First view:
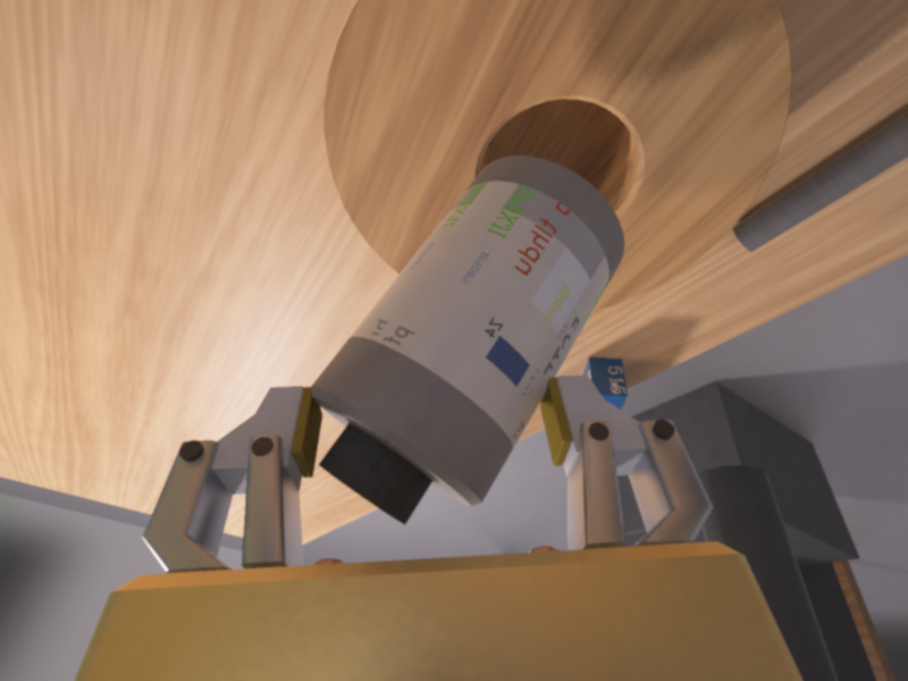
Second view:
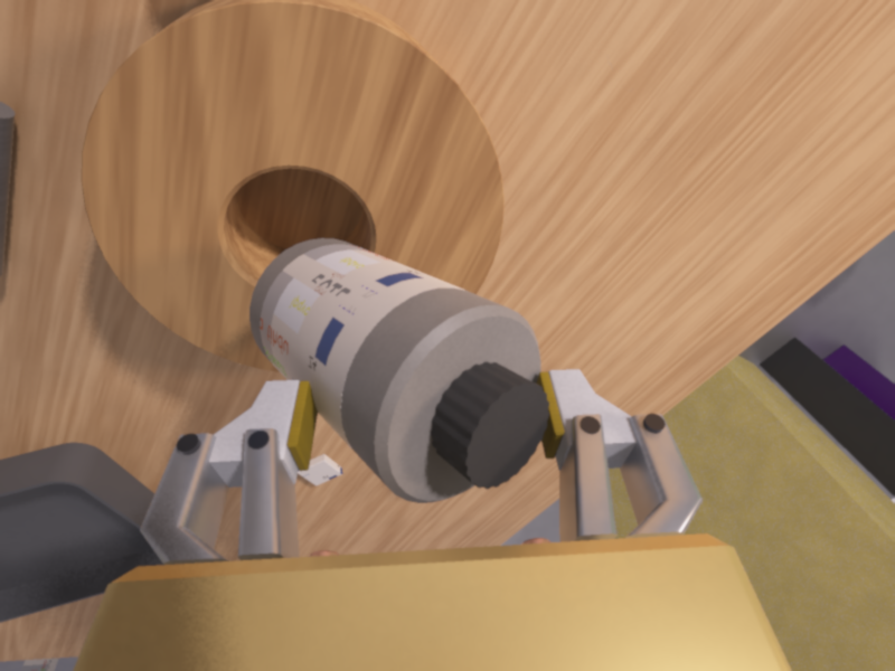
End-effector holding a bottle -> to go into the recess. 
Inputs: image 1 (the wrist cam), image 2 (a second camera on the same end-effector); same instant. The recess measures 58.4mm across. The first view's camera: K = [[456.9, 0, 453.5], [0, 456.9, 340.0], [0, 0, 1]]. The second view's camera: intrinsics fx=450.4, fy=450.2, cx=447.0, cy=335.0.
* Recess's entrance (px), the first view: (556, 180)
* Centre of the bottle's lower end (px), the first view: (546, 222)
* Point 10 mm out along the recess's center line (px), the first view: (557, 196)
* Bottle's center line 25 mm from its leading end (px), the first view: (507, 280)
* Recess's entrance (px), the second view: (300, 240)
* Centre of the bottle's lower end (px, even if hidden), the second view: (320, 307)
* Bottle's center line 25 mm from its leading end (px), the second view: (353, 329)
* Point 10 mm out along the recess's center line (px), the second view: (300, 252)
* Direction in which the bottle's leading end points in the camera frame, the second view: [-0.63, -0.34, 0.70]
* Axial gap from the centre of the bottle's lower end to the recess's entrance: 36.9 mm
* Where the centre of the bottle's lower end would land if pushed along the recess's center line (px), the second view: (319, 255)
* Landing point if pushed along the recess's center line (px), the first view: (544, 160)

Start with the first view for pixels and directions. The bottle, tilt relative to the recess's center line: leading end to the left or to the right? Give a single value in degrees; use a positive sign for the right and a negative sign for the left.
29

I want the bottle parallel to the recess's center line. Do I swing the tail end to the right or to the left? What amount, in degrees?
29° right

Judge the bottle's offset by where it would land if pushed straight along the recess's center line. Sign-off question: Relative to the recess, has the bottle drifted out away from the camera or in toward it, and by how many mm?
In toward the camera, 9.2 mm

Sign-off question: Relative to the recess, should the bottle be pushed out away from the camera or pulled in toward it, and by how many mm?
Out away from the camera, 9.2 mm

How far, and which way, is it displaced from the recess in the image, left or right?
4.0 mm left

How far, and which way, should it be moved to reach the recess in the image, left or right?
4.0 mm right

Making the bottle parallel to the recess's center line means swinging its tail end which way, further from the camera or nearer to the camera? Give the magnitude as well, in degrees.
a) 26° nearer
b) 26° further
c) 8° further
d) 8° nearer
d

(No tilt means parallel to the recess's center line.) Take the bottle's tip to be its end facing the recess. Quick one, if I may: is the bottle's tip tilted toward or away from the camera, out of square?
Toward

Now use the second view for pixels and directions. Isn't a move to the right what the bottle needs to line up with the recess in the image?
No

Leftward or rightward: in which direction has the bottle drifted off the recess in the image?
Rightward
